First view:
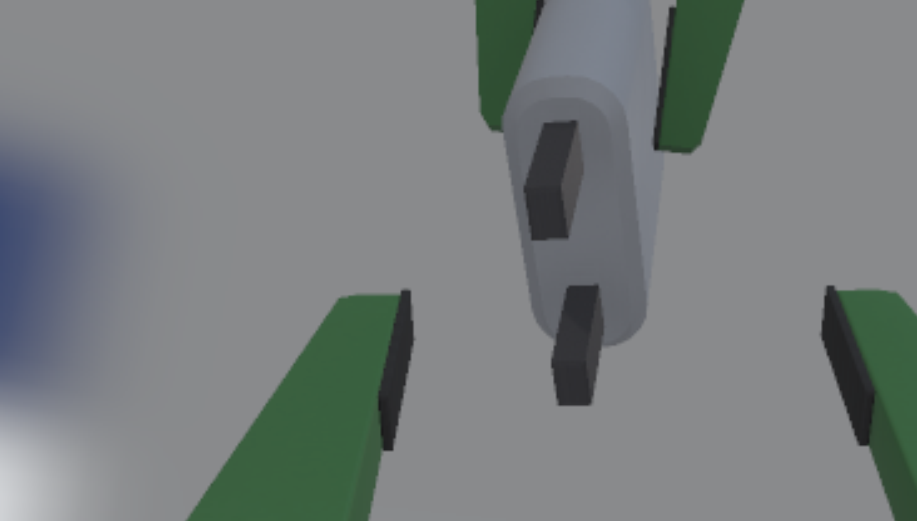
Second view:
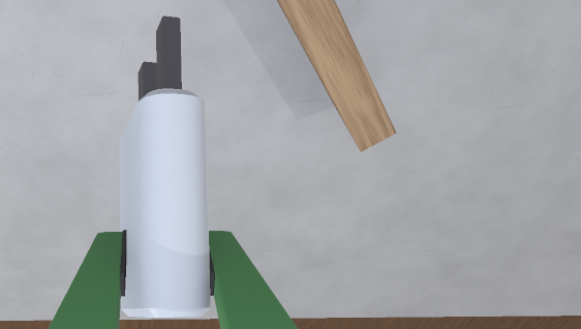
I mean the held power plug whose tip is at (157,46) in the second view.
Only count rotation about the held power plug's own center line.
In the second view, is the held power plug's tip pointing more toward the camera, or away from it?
Away

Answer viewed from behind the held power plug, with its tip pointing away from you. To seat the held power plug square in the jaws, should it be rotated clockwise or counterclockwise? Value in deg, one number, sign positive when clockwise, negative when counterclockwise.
-11
